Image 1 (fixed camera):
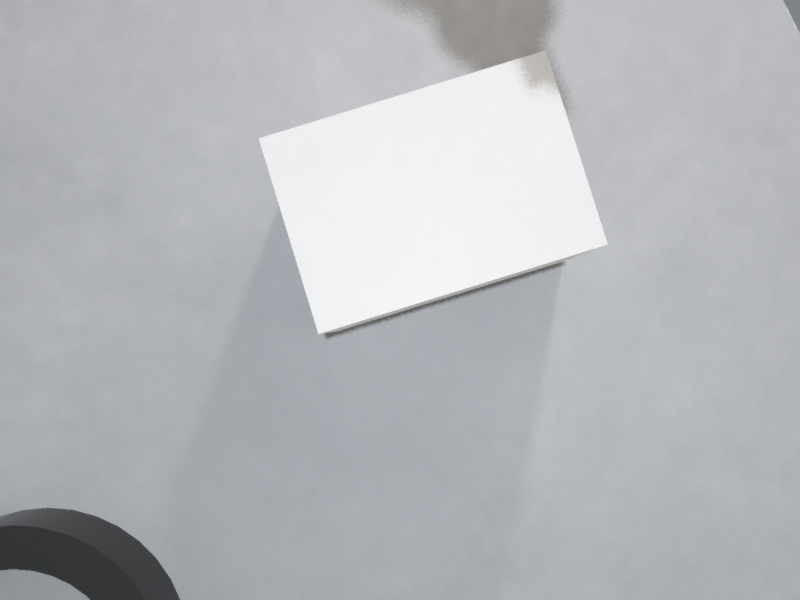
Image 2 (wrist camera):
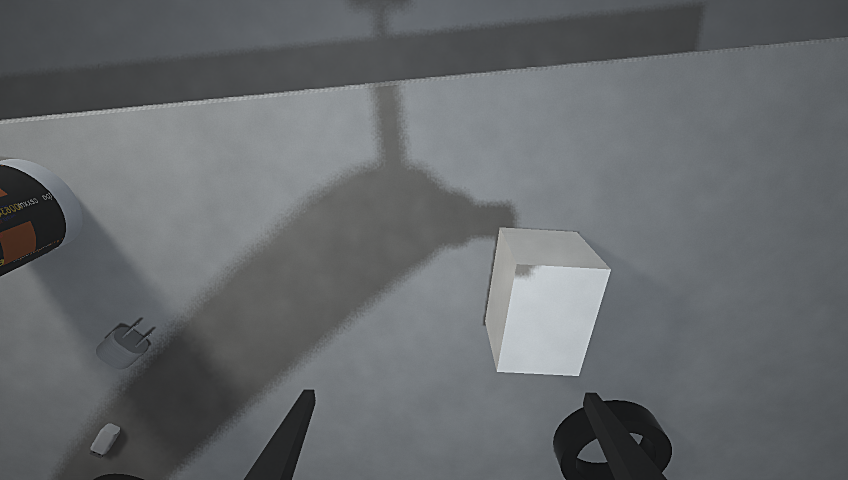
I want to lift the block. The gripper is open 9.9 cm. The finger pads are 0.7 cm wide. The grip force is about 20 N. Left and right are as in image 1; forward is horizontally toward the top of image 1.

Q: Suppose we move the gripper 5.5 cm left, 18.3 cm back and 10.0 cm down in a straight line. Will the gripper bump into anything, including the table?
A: No
